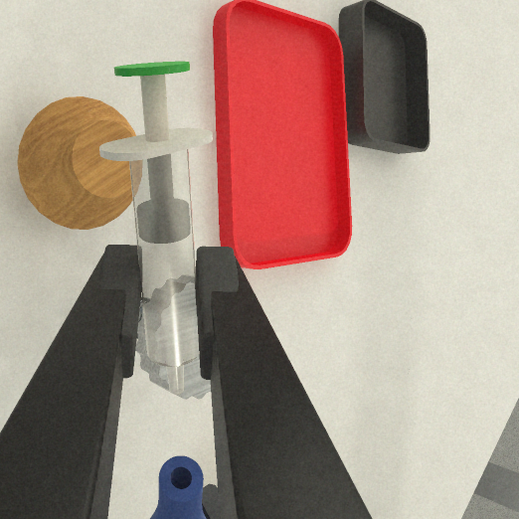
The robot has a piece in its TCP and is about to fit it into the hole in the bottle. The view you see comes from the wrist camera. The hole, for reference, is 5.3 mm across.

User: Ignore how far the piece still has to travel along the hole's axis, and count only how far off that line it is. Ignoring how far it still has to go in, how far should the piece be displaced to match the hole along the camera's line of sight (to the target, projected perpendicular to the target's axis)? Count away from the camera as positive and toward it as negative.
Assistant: -6.6 mm
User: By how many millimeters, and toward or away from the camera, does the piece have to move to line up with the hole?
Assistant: 6.6 mm toward the camera.
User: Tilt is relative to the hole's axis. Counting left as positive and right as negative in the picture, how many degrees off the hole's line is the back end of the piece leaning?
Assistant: 6°
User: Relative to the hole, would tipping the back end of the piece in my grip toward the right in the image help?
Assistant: Yes
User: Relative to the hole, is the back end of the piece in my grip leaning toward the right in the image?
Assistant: No
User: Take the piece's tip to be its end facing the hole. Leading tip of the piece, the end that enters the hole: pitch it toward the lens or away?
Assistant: Away
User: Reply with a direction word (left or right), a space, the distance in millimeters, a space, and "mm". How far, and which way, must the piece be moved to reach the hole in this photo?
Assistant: right 1.9 mm
